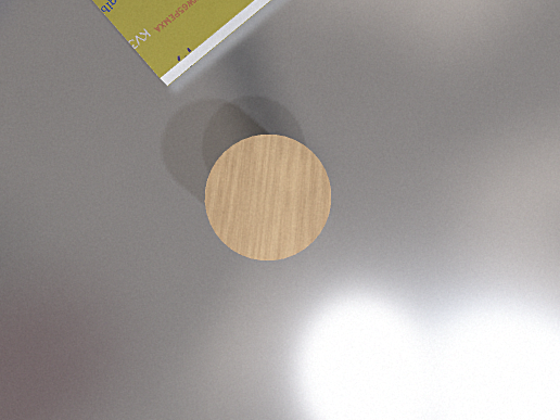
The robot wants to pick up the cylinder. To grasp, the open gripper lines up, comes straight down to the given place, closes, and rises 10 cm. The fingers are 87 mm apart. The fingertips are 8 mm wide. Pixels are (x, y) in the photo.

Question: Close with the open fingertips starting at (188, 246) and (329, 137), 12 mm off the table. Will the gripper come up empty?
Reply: No
